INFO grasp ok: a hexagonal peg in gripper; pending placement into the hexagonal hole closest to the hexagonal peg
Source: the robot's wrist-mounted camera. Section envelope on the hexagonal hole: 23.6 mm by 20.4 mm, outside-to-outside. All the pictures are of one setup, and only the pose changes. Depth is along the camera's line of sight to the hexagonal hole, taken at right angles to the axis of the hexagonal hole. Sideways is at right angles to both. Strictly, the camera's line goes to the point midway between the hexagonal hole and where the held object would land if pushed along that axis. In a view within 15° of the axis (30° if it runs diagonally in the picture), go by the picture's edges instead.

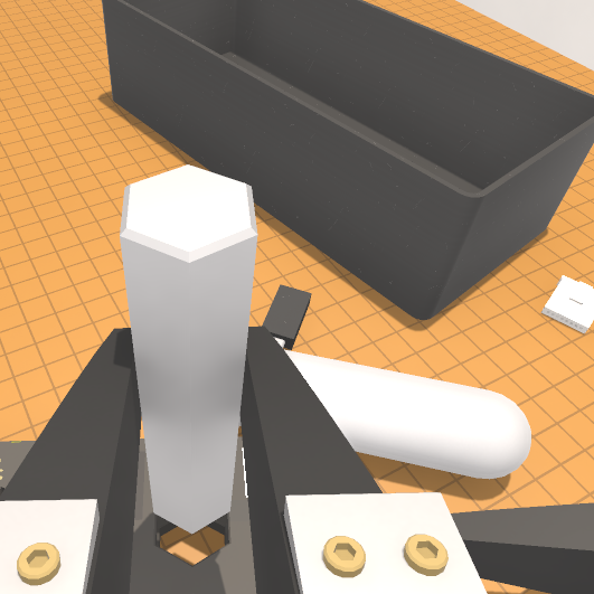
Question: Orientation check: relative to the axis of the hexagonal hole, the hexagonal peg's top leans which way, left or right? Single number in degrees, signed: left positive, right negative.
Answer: 0
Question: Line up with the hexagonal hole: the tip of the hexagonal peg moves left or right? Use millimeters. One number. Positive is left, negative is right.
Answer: 0.0
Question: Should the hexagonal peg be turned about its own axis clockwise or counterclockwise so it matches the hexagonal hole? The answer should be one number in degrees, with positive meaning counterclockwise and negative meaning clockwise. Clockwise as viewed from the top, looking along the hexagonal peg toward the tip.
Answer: 0

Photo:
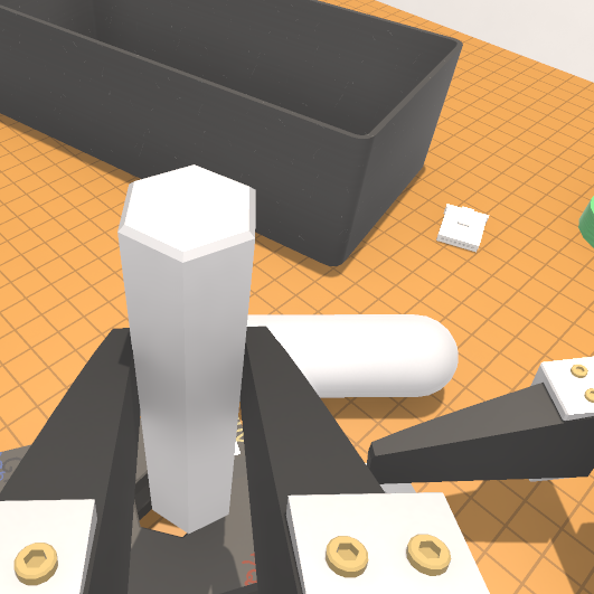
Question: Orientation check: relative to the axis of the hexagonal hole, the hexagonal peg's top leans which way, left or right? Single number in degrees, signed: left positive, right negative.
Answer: 0
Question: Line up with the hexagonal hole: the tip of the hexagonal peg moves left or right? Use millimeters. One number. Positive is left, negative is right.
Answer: 5.5
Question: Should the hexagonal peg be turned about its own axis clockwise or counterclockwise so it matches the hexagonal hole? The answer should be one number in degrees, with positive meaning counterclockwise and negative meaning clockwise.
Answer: 20

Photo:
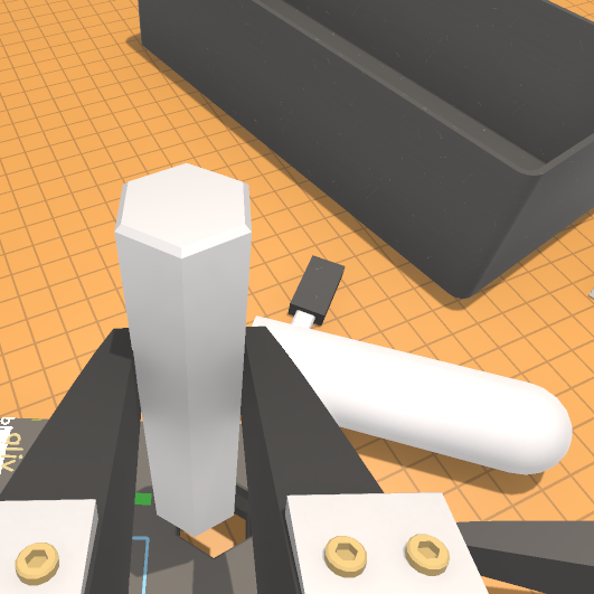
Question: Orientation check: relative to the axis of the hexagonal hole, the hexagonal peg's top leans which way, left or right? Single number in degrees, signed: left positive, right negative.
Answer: 1
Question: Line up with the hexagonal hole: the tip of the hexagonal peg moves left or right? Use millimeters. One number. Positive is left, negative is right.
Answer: -5.1
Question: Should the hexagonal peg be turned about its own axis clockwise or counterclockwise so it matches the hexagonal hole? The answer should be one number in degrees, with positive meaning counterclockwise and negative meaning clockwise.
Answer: -1

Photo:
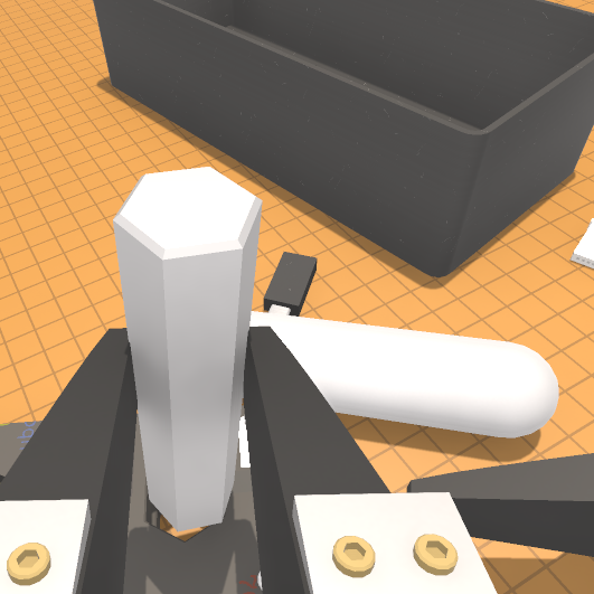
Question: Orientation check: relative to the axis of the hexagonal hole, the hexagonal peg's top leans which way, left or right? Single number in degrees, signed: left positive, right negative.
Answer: -6
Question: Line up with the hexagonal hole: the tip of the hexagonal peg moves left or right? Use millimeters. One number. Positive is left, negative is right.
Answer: 2.2
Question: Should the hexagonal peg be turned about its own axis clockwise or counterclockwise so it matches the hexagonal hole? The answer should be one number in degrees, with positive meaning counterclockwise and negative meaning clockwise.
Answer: 19

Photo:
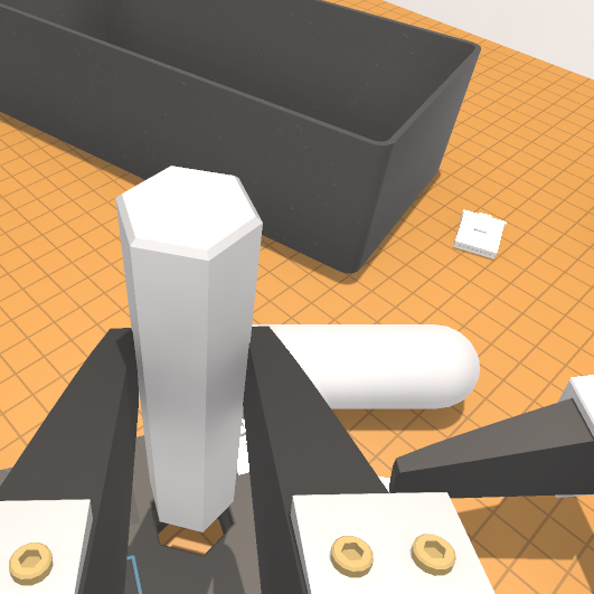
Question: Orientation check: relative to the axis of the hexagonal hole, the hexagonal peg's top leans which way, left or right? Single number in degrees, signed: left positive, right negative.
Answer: 0
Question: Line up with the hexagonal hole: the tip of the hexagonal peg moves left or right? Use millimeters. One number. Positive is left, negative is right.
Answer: -0.1
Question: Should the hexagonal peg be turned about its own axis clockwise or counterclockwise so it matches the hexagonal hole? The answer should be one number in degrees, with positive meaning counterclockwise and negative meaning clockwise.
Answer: 0

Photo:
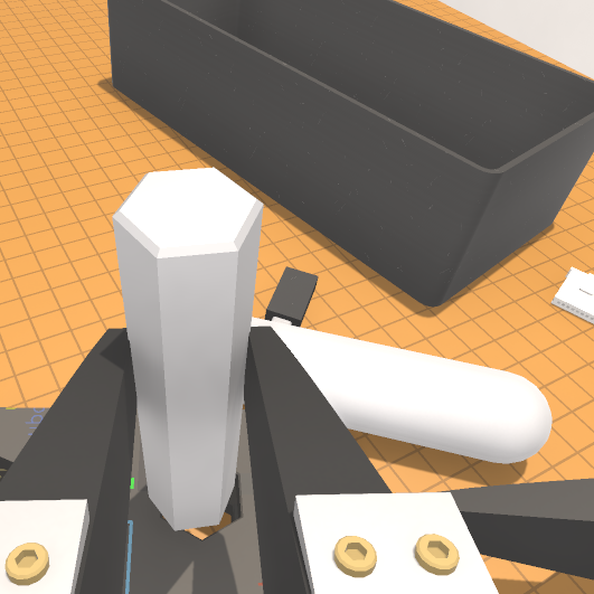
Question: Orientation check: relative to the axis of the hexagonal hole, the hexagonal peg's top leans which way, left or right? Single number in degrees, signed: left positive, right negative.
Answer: 2
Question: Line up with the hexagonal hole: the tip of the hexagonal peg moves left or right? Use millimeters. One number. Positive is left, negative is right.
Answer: -2.4
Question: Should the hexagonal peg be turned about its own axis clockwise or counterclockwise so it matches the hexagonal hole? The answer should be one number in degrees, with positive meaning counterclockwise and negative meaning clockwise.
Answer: 23

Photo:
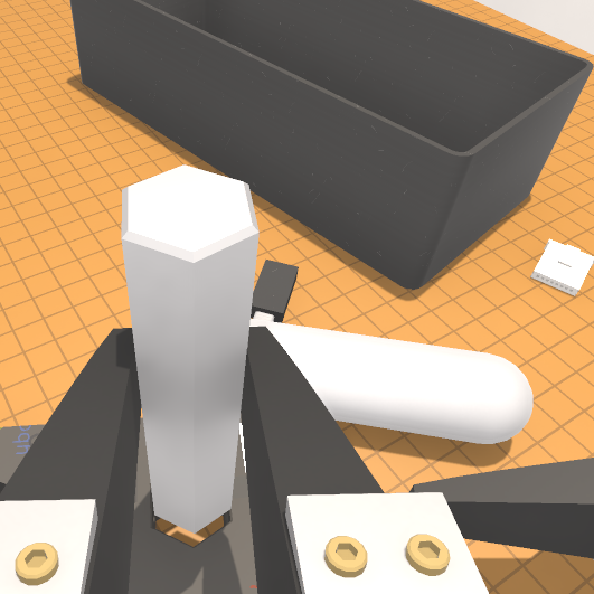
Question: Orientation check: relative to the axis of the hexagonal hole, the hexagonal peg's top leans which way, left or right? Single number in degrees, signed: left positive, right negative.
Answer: 0
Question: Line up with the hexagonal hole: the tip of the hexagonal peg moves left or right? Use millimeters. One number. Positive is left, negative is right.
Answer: 0.3
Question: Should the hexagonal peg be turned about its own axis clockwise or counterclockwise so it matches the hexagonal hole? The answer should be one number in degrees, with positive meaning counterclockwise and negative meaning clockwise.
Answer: 0

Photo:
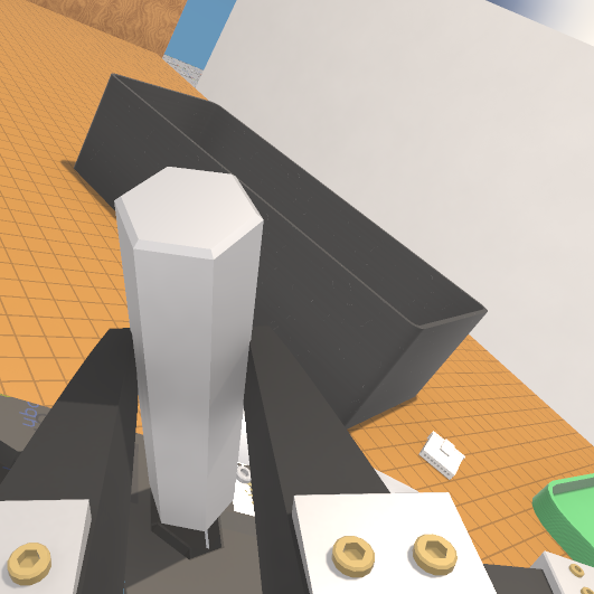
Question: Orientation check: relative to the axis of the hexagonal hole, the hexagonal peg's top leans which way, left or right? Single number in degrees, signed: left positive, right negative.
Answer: 14
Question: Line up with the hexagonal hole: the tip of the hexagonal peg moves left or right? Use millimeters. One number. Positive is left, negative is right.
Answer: -3.0
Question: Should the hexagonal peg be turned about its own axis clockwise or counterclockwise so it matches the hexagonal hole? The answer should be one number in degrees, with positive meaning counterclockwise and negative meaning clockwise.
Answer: -18
